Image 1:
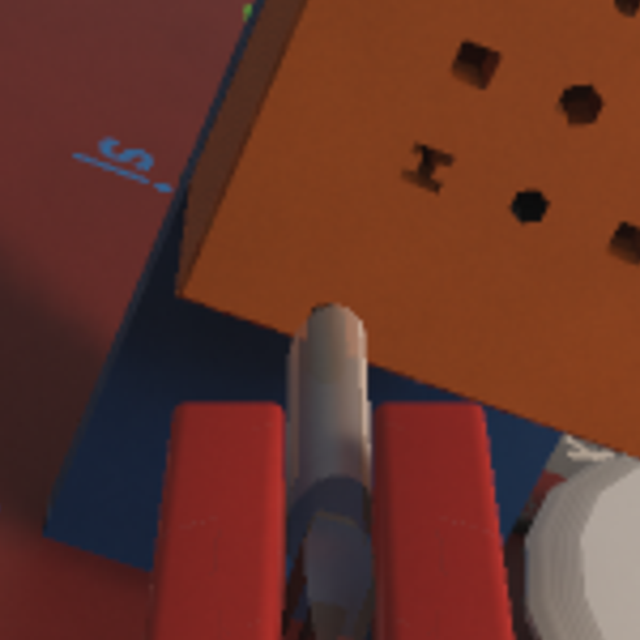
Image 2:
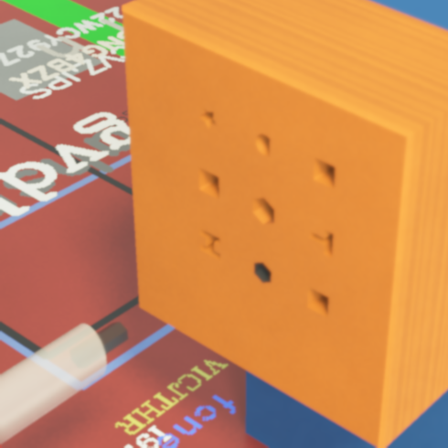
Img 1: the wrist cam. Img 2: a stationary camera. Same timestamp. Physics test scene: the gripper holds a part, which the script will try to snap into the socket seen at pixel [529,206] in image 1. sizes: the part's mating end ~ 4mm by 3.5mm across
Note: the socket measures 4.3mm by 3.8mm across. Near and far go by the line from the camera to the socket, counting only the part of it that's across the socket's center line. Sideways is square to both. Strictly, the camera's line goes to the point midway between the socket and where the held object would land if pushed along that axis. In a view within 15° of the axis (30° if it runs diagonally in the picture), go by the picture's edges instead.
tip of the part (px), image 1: (326, 319)
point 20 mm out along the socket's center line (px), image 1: (550, 295)
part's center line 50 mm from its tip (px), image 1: (330, 631)
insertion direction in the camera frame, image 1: [-0.01, -0.42, 0.91]
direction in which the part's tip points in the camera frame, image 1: [-0.01, -0.42, 0.91]
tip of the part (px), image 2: (121, 330)
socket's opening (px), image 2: (262, 272)
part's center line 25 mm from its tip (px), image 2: (1, 409)
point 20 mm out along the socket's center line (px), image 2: (176, 331)
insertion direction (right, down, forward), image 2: [0.58, -0.42, 0.69]
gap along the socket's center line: 15.4 mm
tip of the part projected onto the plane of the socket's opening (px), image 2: (185, 288)
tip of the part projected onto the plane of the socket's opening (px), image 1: (325, 249)

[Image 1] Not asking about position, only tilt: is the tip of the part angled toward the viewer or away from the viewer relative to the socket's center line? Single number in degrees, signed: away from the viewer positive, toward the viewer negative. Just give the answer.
0

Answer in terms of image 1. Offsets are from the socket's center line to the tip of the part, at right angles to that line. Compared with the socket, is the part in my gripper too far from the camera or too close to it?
It's too far from the camera.

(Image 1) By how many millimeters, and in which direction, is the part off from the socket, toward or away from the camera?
2.3 mm away from the camera

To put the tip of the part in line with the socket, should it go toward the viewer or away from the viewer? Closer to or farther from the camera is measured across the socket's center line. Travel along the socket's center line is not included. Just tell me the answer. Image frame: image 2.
toward
